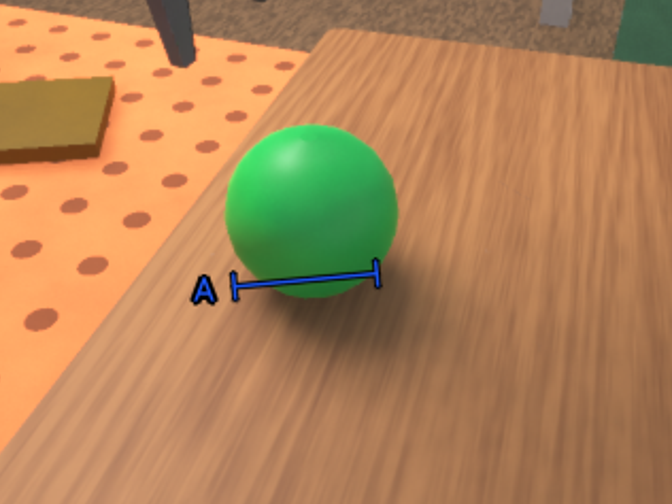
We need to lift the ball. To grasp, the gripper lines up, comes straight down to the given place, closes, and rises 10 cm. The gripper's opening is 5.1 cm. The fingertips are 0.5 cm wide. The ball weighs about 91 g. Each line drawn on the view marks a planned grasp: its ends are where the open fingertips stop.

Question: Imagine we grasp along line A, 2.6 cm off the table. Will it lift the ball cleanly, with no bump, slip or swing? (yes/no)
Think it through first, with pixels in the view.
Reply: Open fingertips: [234, 286] and [376, 273]
Way in: clear.
The fingers overlap it by 2.4 cm from their tips.
They only catch its edge, so the first finger pushes it aside.
Answer: no
